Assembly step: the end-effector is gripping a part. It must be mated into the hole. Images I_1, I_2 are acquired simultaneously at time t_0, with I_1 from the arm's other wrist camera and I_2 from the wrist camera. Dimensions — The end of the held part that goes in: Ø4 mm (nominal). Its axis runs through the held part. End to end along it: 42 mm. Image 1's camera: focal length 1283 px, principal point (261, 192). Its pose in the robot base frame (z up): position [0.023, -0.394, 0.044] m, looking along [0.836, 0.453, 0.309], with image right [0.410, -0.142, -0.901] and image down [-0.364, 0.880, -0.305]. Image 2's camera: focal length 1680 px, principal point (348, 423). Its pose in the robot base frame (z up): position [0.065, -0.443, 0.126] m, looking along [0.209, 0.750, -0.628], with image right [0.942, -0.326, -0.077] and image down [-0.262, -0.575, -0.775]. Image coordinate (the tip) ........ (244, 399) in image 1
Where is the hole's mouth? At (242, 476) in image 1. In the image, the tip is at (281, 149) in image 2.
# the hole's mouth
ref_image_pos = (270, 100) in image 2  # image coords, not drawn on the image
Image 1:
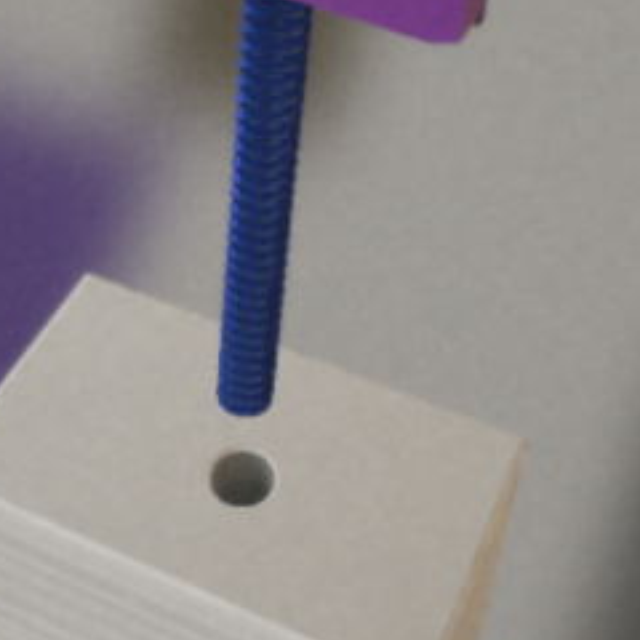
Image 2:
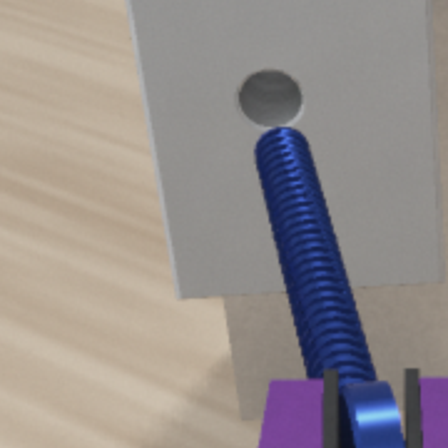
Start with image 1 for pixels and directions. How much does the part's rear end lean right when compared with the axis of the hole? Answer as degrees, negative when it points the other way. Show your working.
Tip at (244, 399)
20 mm back along its center line: (265, 157)
If it were straight, that would be at (241, 189)
The difference has a component of 24.9 px right
At about 17.26 px/mm, that's 24.9 / 17.26 = 1.4 mm
Its rear end leans asin(1.4 / 20) = 4° that way, so its tip points left
=> 4
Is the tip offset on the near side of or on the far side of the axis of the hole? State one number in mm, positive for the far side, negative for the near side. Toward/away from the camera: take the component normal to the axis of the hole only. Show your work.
Image 1: tip at (244, 399), hole at (242, 476)
Image 2: tip at (281, 149), hole at (270, 100)
Let g be the gap along the axis, d the offset away from image 1's camera, and s the offset to the right in image 1
s ≈ 0.2 mm
In image 1 it looks 5.1 mm out along the axis: 0.54 g + 0.84 d = 5.1
In image 2 it looks 3.3 mm out along the axis: 0.47 g - 0.53 d + 0.7 s = 3.3
Solving: g = 7.9 mm, d = 1.0 mm
=> 1.0
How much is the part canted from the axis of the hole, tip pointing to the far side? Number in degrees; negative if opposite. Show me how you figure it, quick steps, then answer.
If it were straight, the part would be seen about 36° from end-on
It's seen about 45° from end-on
Its rear end leans 45 - 36 = 9° to the far side, so its tip points to the near side
=> -9
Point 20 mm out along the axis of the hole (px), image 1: (239, 293)
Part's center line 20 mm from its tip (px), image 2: (323, 308)
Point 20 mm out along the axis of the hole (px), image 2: (259, 249)
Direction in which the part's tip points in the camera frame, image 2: [-0.16, -0.61, 0.78]
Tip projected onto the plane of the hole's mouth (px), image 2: (284, 96)
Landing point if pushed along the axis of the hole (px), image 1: (245, 463)
